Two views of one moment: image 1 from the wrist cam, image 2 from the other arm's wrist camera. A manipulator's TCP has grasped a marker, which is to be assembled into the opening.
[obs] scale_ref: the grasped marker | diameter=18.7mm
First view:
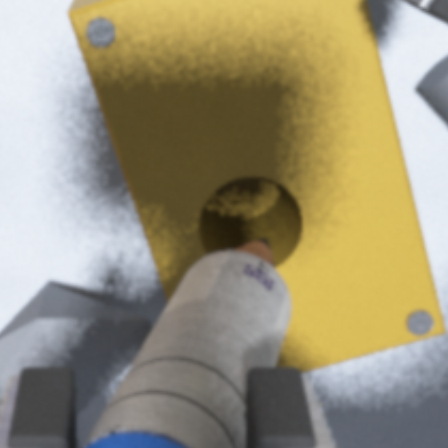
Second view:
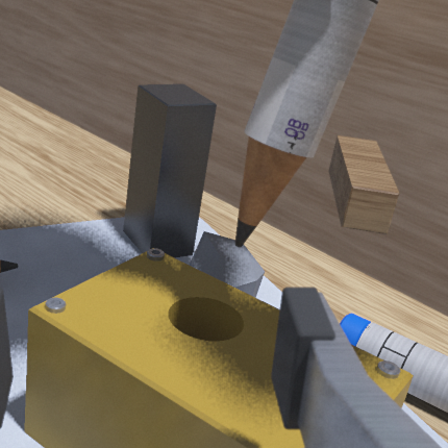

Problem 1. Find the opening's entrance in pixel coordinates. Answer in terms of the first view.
(250,226)
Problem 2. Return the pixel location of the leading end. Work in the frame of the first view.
(263,241)
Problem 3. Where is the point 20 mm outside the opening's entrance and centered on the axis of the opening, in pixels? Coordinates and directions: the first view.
(258,261)
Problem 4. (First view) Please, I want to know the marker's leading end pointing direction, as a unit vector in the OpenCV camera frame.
[0.26, -0.38, 0.89]
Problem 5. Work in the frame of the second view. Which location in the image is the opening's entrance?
(205,318)
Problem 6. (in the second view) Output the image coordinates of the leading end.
(237,246)
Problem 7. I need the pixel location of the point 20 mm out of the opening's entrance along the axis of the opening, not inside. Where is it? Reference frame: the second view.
(216,259)
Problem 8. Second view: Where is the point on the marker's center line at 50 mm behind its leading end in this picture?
(310,65)
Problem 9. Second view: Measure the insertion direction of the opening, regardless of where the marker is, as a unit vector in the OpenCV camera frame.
[-0.10, 0.89, 0.45]
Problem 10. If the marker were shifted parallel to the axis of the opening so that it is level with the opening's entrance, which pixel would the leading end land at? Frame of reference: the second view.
(221,331)
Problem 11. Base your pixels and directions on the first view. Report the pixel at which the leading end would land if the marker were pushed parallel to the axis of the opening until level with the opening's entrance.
(251,194)
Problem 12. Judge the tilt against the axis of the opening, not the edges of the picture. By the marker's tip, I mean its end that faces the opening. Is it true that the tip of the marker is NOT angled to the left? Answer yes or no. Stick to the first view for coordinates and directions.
yes
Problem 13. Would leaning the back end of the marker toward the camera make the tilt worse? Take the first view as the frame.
Yes
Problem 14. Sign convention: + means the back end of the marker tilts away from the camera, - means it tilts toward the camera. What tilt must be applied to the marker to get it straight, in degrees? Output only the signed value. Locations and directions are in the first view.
+4
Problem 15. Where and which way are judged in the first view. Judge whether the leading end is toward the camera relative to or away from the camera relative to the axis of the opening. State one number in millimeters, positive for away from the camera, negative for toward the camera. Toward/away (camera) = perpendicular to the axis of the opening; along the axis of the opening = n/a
-7
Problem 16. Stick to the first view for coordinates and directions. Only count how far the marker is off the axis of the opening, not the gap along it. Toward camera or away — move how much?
7 mm away from the camera.
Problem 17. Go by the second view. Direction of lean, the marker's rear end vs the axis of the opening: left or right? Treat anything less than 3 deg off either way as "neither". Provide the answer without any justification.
right
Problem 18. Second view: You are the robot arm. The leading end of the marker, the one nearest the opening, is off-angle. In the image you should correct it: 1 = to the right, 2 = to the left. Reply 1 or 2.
1
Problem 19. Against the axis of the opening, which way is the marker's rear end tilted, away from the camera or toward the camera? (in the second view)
away
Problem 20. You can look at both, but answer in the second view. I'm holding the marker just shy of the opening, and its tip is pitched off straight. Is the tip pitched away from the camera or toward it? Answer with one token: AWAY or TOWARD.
TOWARD
